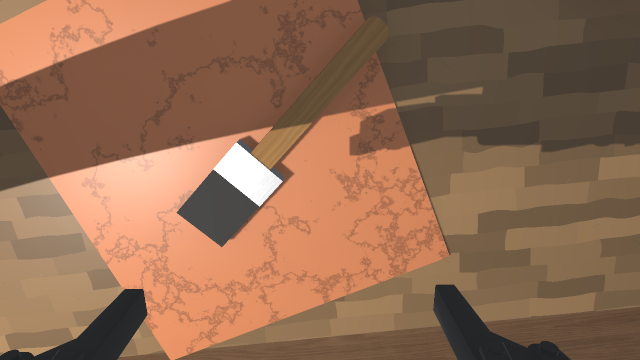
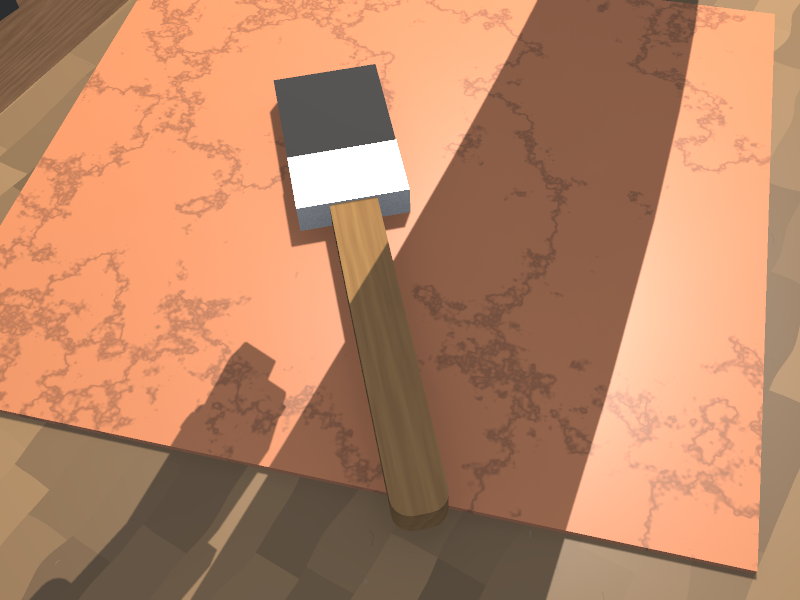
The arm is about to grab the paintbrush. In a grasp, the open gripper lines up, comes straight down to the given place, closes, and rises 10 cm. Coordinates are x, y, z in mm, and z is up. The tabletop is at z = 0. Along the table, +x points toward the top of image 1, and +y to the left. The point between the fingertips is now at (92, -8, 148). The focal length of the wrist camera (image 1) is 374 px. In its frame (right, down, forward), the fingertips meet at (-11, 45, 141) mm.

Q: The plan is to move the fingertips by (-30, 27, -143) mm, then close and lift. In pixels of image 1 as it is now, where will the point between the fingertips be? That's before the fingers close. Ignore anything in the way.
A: (268, 222)

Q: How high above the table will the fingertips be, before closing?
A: 5 mm

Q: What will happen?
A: A finger hits the paintbrush on the way in.

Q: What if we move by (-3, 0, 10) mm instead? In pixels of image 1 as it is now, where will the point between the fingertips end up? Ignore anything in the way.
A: (289, 324)

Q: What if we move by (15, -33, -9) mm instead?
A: (376, 252)

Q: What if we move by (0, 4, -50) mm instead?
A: (289, 241)

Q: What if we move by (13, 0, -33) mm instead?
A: (294, 231)

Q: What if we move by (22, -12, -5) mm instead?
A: (323, 241)

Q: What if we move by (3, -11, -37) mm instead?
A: (319, 248)

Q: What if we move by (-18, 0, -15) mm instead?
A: (293, 314)

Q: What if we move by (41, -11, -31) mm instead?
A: (319, 174)
